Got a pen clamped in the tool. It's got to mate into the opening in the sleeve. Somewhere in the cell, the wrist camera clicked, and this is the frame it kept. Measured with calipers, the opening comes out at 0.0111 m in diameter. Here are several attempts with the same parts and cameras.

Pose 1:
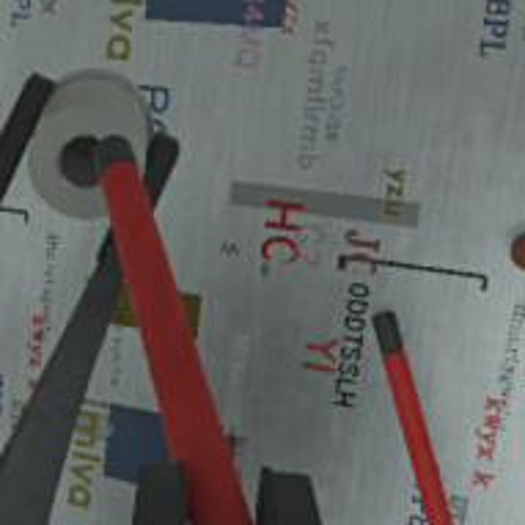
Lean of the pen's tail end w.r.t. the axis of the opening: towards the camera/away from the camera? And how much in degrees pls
6 degrees away
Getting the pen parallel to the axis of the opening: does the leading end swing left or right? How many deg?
11 degrees right
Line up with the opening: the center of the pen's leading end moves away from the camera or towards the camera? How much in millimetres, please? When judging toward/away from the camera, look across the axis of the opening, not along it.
7.2 mm away
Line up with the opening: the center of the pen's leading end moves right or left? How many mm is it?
4.7 mm left
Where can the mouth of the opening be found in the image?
(85, 163)

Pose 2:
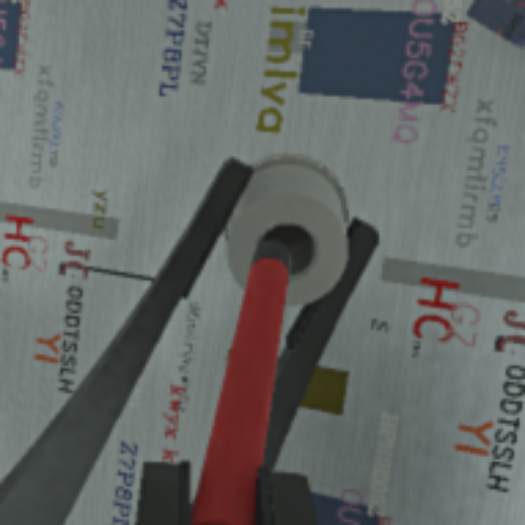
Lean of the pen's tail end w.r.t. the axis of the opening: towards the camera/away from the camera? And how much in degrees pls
3 degrees towards
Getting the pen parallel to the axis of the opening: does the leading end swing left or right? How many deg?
3 degrees left
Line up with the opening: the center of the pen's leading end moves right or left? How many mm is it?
2.9 mm right
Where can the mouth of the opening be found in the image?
(286, 251)

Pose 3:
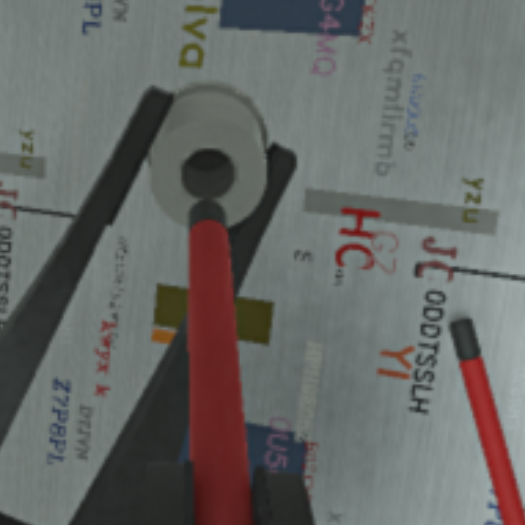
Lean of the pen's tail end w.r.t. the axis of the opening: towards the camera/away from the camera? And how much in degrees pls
0 degrees
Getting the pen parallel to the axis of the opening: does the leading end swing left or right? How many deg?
0 degrees
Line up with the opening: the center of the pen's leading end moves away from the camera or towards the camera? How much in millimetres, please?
3.9 mm towards
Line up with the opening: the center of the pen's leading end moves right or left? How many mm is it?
0.6 mm right
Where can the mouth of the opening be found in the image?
(208, 175)

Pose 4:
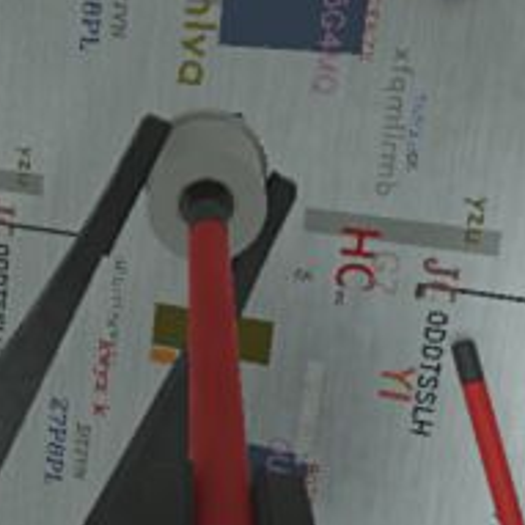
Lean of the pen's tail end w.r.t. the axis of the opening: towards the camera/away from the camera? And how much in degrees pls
0 degrees
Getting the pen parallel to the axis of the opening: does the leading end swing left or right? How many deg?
0 degrees
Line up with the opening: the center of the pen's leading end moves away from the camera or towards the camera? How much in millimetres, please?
0.0 mm
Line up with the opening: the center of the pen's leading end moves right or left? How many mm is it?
0.0 mm
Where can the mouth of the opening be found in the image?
(206, 207)

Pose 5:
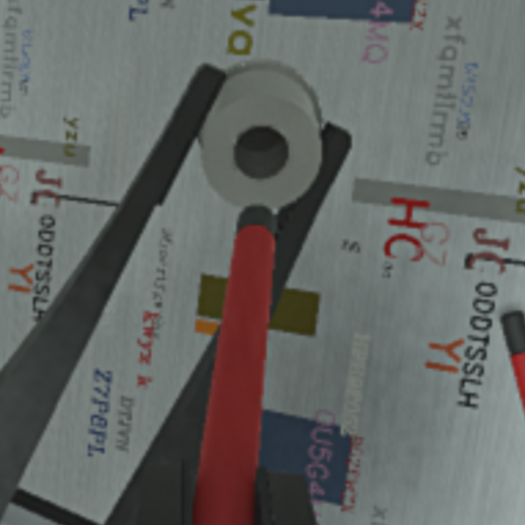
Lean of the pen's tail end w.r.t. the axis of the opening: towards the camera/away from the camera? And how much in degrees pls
1 degree towards
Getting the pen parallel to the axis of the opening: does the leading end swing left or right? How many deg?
3 degrees left
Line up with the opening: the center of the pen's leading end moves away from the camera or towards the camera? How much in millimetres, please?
9.9 mm towards
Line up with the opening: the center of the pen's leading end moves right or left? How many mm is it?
1.8 mm right
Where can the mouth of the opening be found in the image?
(261, 154)

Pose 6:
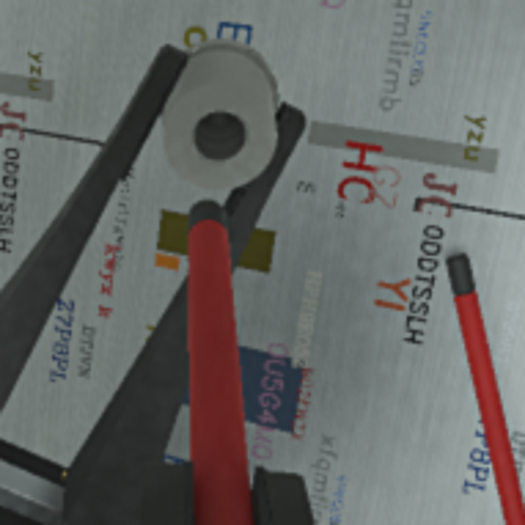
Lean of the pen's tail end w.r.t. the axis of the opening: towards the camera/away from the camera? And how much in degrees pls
5 degrees towards
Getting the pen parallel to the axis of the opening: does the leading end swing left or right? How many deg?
1 degree right
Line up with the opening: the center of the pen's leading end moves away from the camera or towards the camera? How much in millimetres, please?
6.0 mm towards
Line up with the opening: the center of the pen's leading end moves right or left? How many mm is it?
3.1 mm right
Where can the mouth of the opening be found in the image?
(219, 137)

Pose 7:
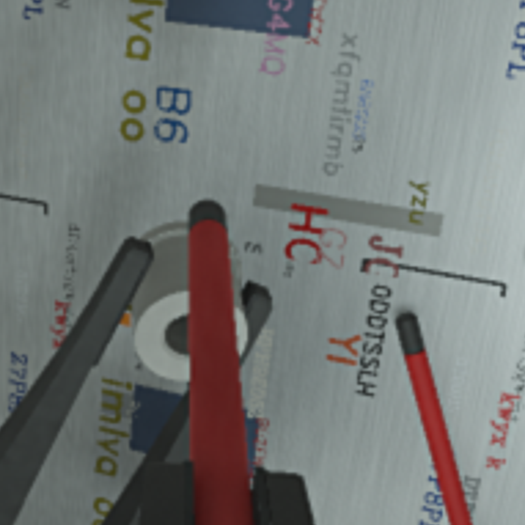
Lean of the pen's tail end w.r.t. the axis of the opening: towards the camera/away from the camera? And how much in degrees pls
12 degrees towards
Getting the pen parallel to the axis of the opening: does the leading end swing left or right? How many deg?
3 degrees left
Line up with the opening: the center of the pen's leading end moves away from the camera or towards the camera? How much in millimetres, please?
29.8 mm away
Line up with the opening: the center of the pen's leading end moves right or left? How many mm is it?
7.0 mm left
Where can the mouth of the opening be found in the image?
(190, 337)

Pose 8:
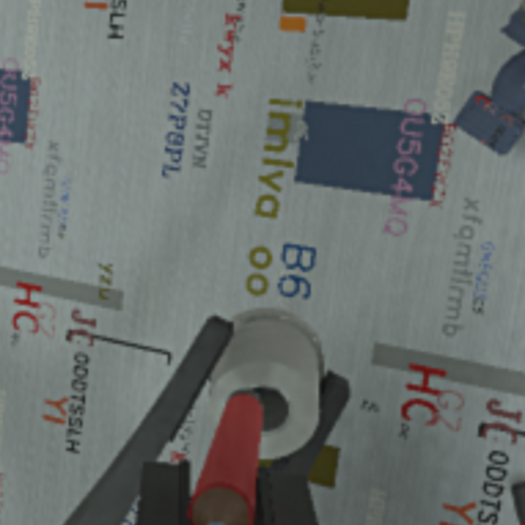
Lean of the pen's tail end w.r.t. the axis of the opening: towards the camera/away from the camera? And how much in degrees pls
22 degrees towards
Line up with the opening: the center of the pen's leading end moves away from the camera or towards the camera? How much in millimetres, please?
8.6 mm away
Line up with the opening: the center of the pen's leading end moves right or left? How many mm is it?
3.8 mm right
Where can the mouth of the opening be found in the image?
(262, 411)
